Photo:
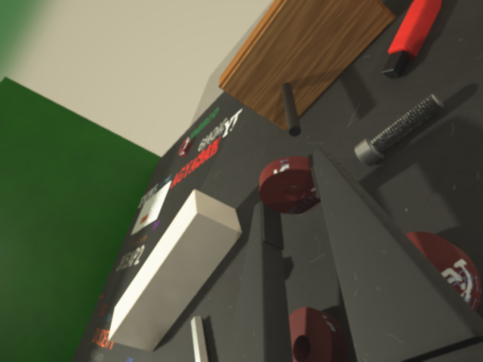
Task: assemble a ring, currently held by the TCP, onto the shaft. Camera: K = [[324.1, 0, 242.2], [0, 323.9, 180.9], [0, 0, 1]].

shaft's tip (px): [294, 131]
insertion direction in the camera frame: [0.01, -0.67, 0.74]
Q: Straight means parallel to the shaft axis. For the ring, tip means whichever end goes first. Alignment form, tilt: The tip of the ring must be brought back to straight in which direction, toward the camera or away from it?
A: The tip must be brought back 4° away from the camera.
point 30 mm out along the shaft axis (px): [301, 164]
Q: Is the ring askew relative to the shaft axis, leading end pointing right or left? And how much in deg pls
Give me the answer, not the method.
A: 4° right
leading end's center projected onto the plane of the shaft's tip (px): [286, 134]
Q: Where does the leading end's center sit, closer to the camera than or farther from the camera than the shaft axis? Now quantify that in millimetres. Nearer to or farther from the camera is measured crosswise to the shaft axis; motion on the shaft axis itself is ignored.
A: 1 mm farther
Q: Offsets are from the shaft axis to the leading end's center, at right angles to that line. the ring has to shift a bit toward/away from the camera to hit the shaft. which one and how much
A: toward, 1 mm
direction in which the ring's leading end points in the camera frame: [0.06, -0.74, 0.67]
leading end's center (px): [293, 180]
